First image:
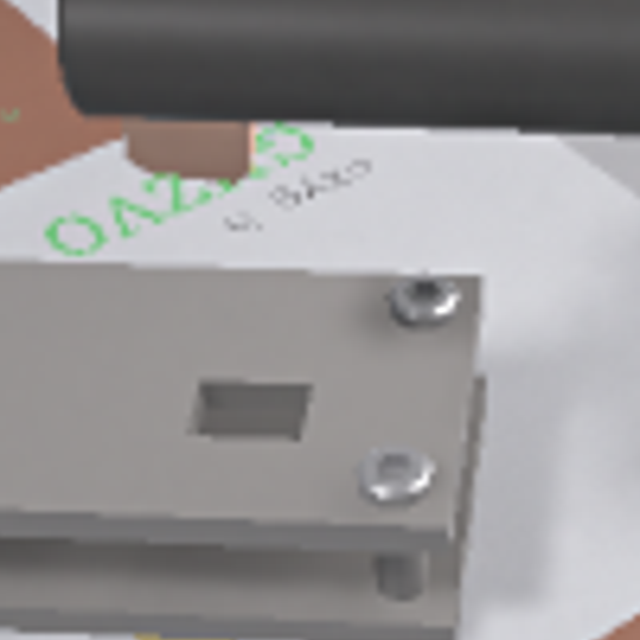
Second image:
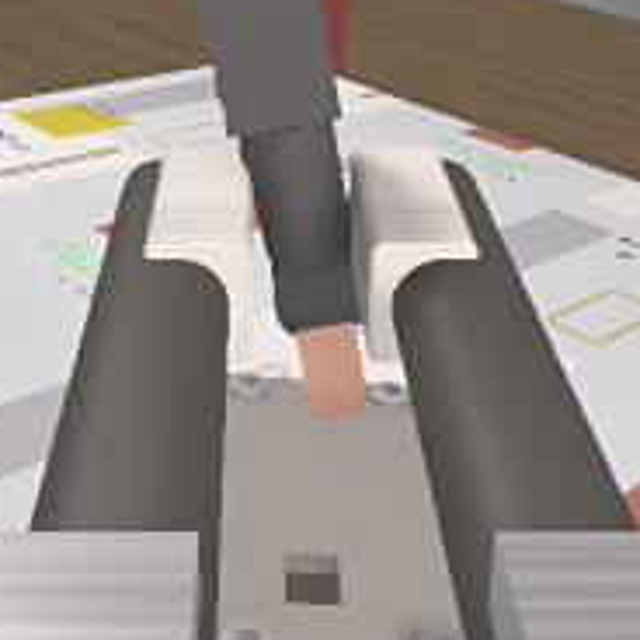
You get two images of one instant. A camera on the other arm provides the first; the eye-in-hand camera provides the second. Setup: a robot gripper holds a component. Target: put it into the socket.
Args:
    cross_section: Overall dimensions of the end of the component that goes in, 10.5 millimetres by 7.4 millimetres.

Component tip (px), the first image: (196, 154)
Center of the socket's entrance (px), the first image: (249, 410)
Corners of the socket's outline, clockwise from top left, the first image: (200, 380), (312, 384), (300, 440), (185, 435)
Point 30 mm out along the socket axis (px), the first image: (210, 144)
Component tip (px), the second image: (339, 397)
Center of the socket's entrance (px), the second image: (312, 578)
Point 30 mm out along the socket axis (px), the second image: (333, 391)
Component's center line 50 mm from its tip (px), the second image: (271, 49)
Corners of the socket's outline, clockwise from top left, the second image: (283, 551), (338, 554), (343, 606), (285, 602)
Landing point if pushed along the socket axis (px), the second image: (319, 570)
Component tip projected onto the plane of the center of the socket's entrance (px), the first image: (234, 401)

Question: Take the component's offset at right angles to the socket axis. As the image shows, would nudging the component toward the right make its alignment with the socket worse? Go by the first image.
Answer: No

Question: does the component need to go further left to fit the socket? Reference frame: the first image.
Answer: no

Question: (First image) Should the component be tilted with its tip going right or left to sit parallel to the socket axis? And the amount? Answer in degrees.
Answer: Right, 3 deg

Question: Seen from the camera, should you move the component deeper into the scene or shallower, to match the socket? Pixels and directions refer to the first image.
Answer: Shallower

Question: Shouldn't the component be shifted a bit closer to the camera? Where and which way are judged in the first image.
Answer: Yes

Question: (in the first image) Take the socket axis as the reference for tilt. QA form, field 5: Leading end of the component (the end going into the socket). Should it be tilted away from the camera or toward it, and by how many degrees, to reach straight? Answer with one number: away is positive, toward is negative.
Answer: -16°

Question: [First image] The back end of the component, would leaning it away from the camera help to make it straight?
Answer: Yes
